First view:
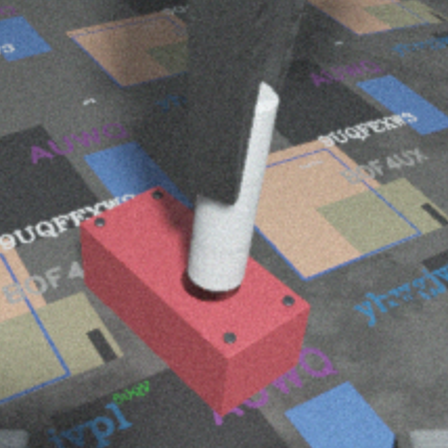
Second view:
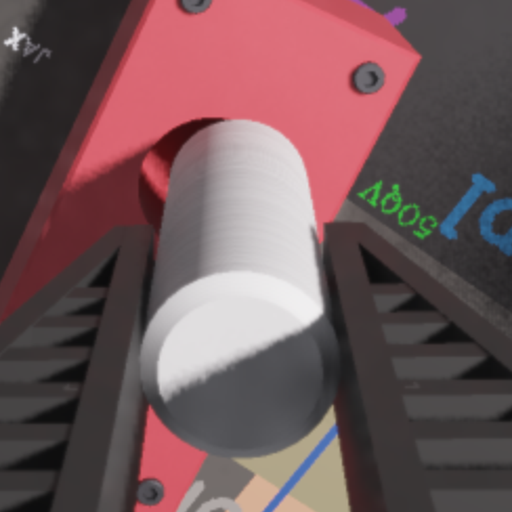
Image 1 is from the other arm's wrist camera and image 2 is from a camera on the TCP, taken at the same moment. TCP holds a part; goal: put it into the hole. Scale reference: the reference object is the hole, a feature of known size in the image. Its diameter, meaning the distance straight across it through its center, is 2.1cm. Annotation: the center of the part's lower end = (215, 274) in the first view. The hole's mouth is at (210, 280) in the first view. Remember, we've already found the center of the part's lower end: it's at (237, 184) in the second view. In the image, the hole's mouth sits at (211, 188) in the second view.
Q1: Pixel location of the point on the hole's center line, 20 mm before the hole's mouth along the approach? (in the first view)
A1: (214, 236)

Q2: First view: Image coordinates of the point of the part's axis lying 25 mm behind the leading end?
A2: (224, 215)

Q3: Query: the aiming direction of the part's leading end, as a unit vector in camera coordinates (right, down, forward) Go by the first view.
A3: [-0.13, 0.71, 0.69]

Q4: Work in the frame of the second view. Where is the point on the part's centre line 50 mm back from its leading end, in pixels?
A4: (239, 304)

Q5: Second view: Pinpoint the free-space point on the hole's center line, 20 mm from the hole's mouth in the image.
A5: (219, 232)

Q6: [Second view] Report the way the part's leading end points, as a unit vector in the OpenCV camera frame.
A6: [0.07, -0.30, 0.95]

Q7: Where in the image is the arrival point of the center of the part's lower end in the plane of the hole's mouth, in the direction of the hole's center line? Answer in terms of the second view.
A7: (234, 170)

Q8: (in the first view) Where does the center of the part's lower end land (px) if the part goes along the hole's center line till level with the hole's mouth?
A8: (213, 288)

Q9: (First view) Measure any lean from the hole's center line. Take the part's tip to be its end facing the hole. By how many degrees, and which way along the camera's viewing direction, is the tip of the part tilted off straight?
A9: 2.9° toward the camera

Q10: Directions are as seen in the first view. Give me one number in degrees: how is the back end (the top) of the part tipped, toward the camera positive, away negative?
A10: -2.9°

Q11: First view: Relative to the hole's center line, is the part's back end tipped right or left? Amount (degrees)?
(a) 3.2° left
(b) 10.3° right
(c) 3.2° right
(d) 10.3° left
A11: c

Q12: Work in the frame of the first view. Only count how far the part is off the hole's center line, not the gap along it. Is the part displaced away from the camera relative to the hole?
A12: No

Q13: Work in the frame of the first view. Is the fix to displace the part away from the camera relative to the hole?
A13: Yes

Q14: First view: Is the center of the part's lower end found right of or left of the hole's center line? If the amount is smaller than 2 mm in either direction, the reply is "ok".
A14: ok

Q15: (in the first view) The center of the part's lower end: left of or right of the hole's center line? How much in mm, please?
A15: Right, 1.3 mm

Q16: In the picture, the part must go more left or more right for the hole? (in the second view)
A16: More left

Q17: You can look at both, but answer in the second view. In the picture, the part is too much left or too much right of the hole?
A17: Too much right
